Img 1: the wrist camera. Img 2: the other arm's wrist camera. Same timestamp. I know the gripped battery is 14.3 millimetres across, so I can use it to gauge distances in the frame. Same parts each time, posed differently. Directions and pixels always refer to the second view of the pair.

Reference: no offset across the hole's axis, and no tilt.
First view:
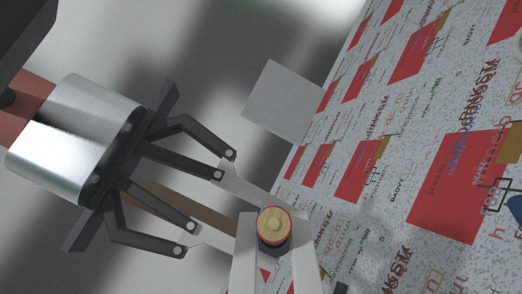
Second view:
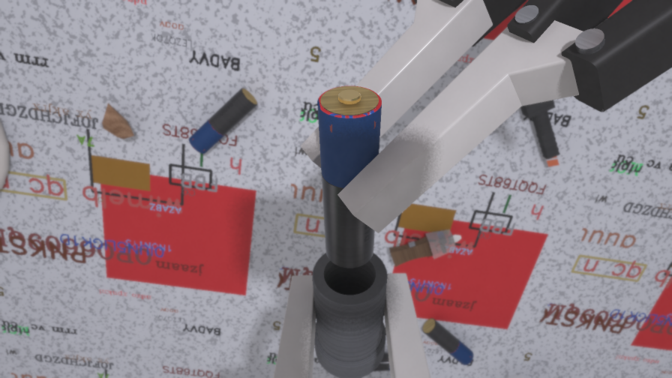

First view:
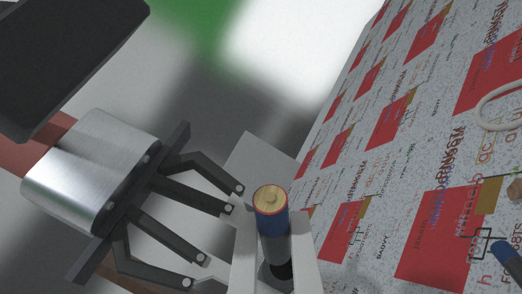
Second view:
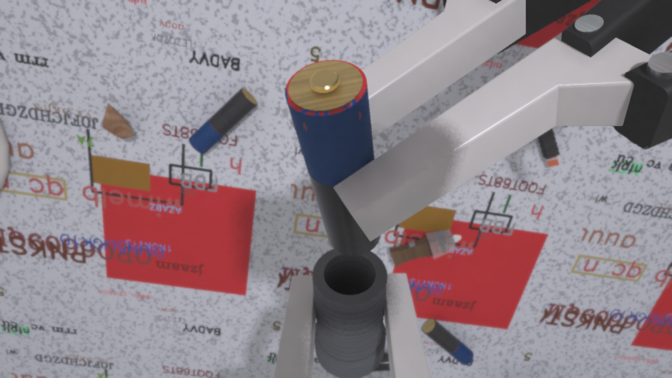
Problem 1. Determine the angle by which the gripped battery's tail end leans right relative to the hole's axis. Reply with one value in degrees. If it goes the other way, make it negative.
-6
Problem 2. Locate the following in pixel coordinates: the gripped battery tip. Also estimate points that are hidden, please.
(354, 232)
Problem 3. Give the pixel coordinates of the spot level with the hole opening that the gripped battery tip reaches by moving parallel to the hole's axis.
(353, 289)
